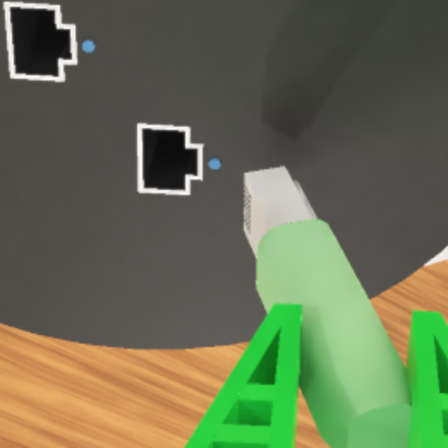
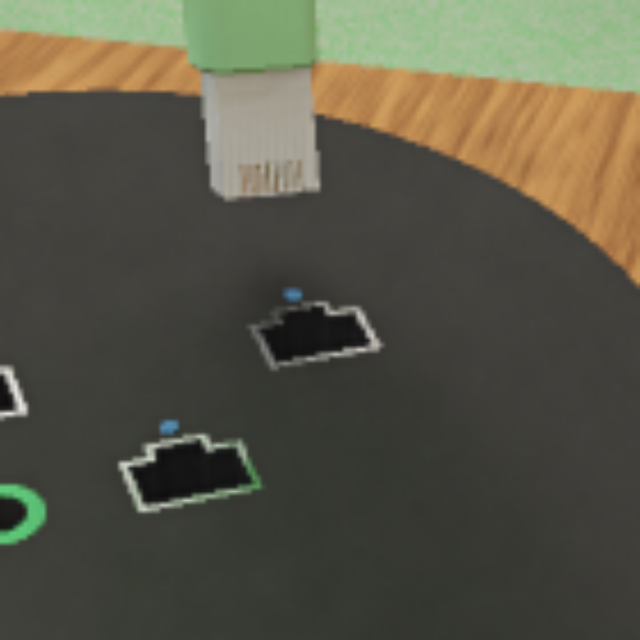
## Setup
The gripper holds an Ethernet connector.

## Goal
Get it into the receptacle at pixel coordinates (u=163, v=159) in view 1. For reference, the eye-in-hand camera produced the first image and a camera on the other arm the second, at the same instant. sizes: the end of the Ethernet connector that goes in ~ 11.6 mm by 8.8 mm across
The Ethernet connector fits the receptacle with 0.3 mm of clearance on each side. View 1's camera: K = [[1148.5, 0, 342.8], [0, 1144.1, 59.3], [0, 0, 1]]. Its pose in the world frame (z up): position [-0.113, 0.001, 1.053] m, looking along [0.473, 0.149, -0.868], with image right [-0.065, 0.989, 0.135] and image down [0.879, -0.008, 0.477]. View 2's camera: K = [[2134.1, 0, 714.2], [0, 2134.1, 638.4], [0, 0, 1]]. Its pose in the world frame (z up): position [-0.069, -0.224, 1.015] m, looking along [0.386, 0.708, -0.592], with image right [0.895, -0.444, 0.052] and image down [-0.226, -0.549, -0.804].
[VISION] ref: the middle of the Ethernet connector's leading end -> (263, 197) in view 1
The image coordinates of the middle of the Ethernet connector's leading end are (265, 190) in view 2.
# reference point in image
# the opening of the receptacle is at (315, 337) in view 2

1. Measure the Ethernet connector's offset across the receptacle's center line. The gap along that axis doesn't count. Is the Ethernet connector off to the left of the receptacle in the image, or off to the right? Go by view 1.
It's off to the right.
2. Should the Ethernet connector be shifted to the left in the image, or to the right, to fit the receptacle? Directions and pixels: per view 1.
It should be shifted to the left.
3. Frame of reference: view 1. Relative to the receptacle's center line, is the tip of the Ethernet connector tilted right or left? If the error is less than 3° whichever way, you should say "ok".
left
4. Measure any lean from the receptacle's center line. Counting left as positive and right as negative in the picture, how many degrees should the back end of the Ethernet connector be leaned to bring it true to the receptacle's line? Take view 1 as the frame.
22°
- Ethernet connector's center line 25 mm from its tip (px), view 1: (314, 301)
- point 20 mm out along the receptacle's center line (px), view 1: (143, 231)
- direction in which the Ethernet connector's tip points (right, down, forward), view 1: [-0.35, -0.51, 0.79]
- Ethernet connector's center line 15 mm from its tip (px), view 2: (254, 65)
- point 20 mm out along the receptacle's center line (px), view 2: (313, 195)
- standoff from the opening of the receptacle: 9.7 mm
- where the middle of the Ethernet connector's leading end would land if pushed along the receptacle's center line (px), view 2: (267, 256)
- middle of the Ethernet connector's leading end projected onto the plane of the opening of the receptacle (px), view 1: (268, 164)
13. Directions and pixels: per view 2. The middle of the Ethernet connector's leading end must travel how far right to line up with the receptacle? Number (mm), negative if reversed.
5.5
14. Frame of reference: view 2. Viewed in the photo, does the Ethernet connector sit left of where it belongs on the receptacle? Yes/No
Yes
